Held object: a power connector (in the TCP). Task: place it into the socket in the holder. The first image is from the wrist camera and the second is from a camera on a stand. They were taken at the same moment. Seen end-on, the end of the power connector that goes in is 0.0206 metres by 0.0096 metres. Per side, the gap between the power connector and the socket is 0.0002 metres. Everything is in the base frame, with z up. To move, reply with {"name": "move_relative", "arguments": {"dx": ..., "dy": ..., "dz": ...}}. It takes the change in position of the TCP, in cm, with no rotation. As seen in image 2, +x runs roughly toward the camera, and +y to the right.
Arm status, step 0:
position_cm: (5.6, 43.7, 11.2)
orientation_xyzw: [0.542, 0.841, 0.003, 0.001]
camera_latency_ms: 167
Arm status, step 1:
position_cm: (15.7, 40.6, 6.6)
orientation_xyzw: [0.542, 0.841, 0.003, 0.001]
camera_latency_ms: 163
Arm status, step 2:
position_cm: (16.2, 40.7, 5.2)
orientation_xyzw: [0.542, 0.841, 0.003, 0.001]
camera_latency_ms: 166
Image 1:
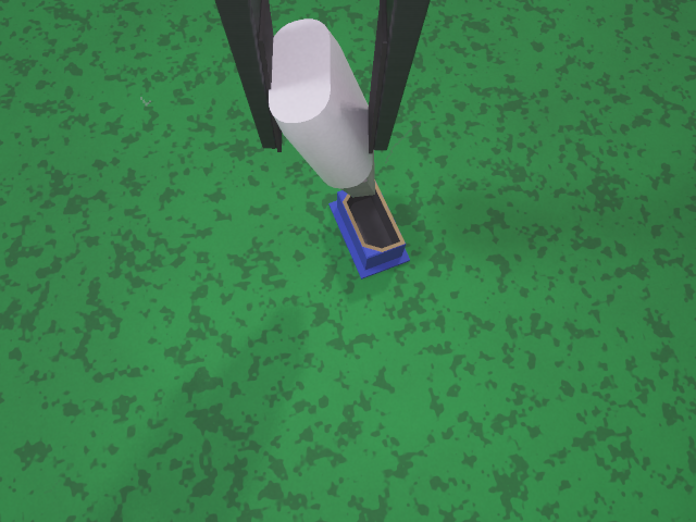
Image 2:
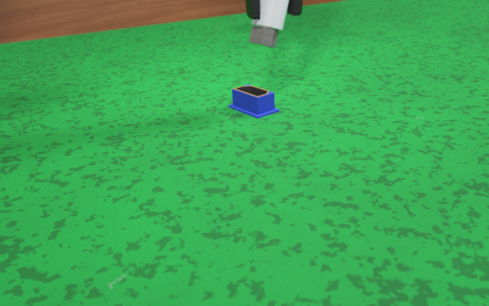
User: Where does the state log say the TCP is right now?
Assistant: (16.2, 40.7, 5.2)
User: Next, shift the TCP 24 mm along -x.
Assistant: {"name": "move_relative", "arguments": {"dx": -2.4, "dy": 0.0, "dz": 0.0}}
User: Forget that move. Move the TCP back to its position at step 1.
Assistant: {"name": "move_relative", "arguments": {"dx": -0.5, "dy": -0.1, "dz": 1.4}}
